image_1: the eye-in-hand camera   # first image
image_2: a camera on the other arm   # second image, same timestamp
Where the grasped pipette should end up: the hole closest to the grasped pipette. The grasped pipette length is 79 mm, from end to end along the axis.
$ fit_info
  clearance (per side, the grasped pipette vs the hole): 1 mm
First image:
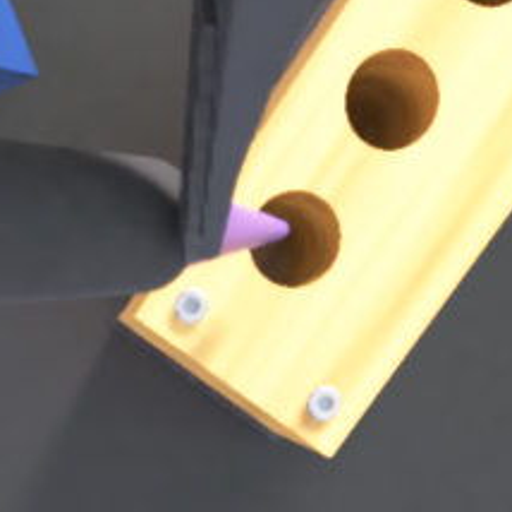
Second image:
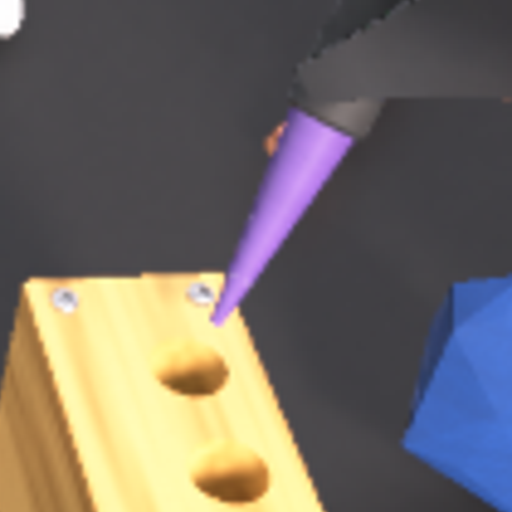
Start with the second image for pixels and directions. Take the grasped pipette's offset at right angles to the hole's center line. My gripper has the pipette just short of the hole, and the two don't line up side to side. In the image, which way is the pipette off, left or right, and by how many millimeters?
Right, 2 mm

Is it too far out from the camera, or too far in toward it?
Too far out from the camera, 3 mm.

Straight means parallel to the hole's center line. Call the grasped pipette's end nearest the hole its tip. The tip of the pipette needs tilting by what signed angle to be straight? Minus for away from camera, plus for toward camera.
-32°

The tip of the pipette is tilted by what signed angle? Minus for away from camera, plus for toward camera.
+32°

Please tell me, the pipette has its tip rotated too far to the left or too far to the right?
Too far to the left.

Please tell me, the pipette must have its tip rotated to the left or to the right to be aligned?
To the right.

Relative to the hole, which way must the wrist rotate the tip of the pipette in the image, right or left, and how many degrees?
Right, 12 degrees
